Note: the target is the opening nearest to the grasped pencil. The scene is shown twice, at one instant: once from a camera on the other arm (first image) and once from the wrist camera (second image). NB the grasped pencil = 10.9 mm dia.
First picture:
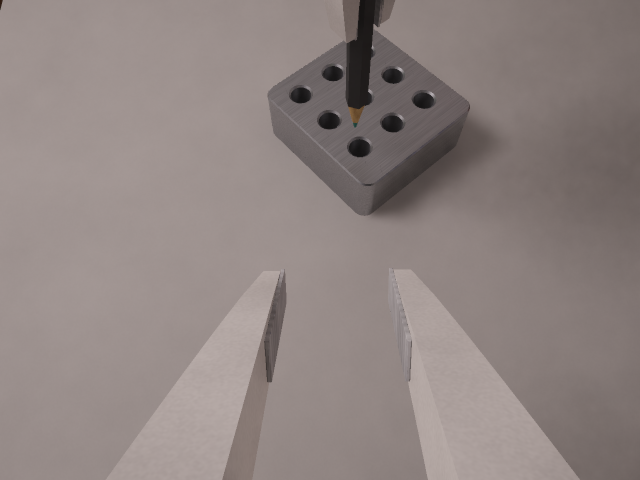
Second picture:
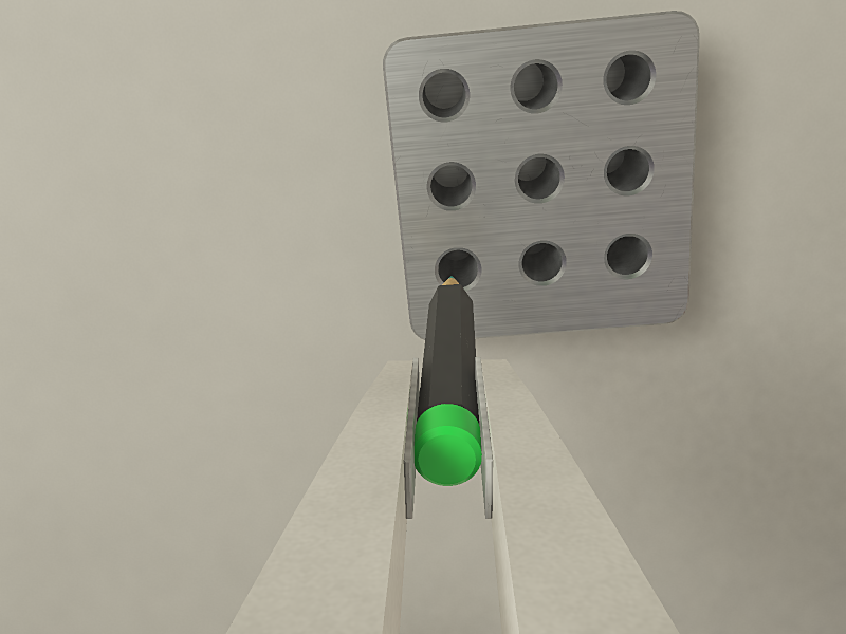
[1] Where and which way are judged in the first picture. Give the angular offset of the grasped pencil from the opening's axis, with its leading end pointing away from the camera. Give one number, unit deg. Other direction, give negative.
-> 0.8
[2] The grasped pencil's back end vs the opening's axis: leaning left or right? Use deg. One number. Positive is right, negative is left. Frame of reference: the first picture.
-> -0.8
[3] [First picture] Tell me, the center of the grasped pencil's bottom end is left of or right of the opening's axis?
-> left
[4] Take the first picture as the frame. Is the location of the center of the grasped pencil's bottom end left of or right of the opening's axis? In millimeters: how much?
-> left, 3.4 mm
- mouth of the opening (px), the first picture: x=359, y=146
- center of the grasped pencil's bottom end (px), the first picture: x=355, y=126
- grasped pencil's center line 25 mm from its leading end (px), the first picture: x=356, y=93
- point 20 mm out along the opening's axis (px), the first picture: x=362, y=123
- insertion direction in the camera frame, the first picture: [0.02, 0.44, 0.90]
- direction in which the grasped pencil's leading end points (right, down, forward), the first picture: [0.03, 0.43, 0.90]
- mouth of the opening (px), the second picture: x=458, y=270
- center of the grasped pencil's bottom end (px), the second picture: x=451, y=278
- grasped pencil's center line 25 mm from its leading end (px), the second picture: x=450, y=309
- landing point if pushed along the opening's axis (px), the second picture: x=450, y=261
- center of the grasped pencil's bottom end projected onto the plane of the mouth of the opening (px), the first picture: x=353, y=145
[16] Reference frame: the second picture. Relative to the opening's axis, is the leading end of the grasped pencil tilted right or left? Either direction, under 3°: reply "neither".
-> neither
